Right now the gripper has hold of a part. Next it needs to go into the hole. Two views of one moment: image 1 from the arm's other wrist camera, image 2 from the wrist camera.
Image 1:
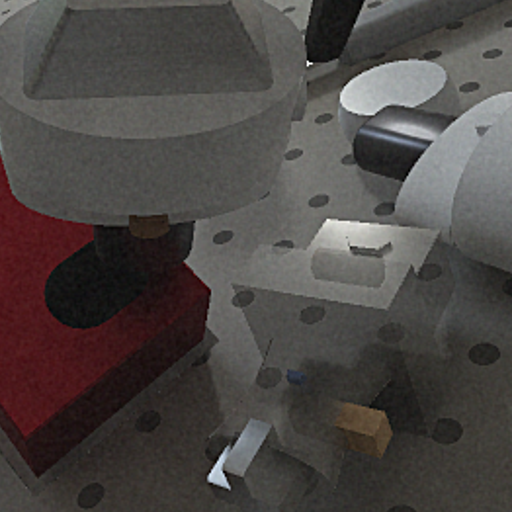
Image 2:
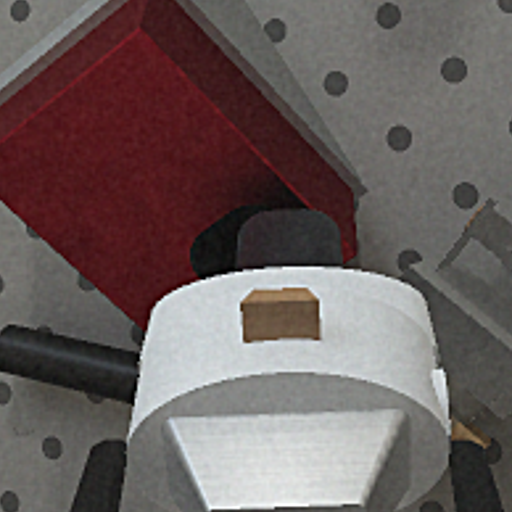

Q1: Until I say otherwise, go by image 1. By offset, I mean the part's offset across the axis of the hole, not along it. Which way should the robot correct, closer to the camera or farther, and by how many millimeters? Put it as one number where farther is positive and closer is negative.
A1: -6 mm
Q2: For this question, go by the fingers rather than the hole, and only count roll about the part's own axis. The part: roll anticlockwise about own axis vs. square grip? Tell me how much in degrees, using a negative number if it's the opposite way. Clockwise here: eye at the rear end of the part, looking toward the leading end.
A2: 2.9
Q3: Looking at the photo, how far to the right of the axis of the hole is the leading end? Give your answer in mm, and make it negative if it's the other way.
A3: 10
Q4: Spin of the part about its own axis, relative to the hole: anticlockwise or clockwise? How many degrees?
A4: clockwise, 36.8°
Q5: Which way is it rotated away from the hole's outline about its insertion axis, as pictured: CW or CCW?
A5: CW
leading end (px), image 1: (143, 242)
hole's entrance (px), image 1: (97, 280)
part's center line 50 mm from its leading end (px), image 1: (145, 96)
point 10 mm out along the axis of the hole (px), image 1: (95, 258)
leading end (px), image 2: (289, 237)
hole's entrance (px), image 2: (242, 248)
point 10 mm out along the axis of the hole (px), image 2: (240, 276)
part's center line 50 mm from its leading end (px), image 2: (288, 407)
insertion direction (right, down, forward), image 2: [0.00, -0.45, 0.89]
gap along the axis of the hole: 5 mm
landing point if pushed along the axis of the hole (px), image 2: (289, 223)
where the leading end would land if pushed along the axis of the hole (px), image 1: (143, 254)
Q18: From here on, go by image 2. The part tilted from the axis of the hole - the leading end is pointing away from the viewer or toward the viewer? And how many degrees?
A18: away, 0.1°
